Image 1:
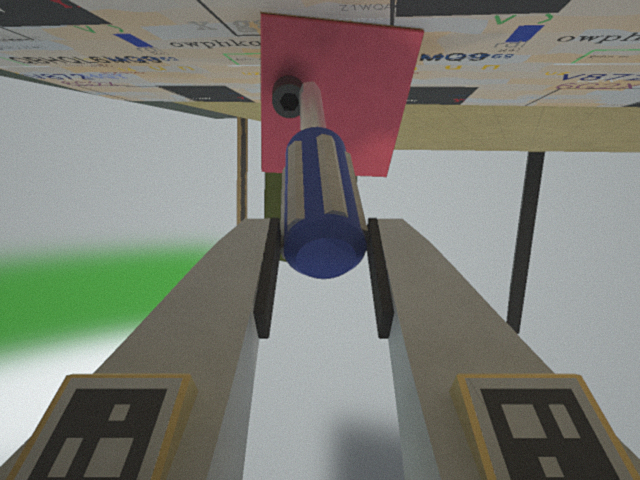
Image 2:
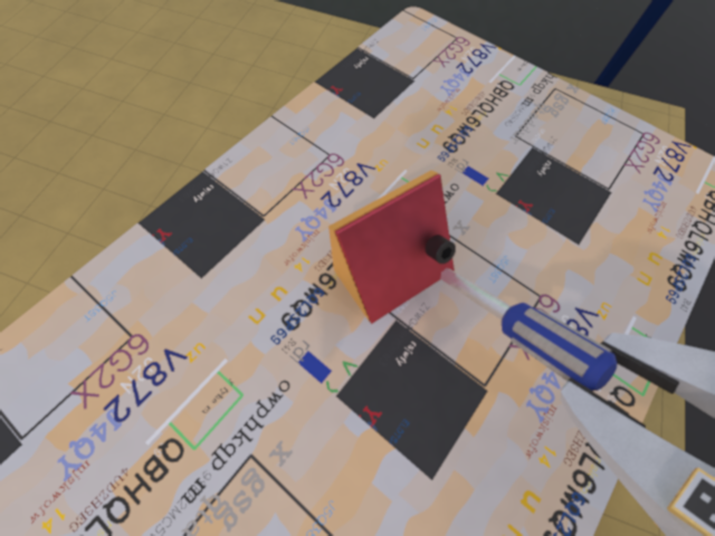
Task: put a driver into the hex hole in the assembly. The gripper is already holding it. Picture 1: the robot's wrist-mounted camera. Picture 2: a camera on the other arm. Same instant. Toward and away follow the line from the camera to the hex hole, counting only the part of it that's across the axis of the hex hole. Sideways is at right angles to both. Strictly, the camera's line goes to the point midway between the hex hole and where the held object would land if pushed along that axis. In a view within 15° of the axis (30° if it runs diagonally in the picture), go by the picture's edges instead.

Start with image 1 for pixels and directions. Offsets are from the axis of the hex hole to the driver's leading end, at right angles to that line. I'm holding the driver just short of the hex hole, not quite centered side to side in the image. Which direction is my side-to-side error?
Rightward.
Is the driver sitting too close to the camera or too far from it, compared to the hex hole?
Too close
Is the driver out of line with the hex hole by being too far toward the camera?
Yes
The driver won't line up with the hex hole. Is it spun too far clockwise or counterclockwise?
It's spun 12° too far counterclockwise.
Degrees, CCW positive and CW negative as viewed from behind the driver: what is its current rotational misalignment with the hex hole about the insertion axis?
12°
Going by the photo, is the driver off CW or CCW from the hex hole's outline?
It's off 12° CCW.
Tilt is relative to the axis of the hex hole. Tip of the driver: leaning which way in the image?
Right
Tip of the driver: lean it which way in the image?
Left
